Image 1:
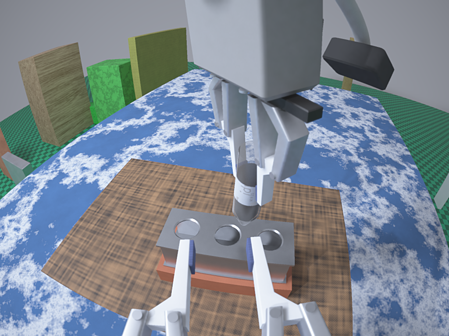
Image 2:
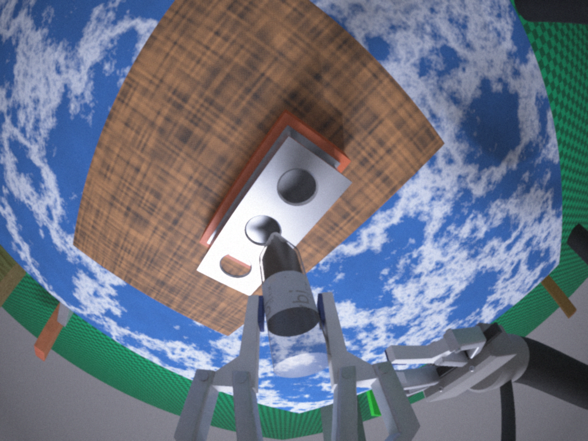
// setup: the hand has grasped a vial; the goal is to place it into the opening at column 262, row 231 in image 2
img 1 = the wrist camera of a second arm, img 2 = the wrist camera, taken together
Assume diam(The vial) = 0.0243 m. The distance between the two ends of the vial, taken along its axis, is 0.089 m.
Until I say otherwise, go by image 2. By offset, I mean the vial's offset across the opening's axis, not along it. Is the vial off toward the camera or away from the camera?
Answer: toward the camera
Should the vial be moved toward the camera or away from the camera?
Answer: away from the camera
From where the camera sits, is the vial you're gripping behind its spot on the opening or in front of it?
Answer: In front
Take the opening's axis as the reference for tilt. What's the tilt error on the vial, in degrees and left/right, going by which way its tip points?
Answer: 8° left
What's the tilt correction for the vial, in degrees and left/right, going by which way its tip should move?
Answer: 8° right
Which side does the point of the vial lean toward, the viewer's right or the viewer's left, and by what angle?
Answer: The viewer's left, 8°
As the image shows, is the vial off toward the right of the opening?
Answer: Yes
